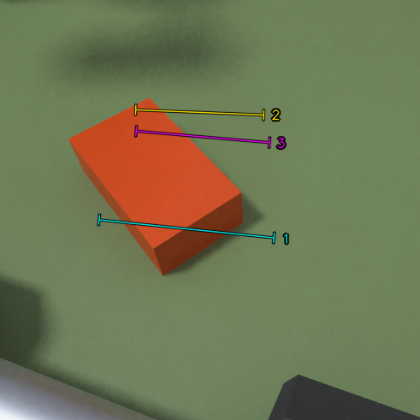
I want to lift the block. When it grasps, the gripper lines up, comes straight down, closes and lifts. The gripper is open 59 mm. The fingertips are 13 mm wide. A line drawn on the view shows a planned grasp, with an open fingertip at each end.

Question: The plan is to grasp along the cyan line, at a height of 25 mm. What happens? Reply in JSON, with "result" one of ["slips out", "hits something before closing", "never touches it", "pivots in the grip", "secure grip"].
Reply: {"result": "never touches it"}
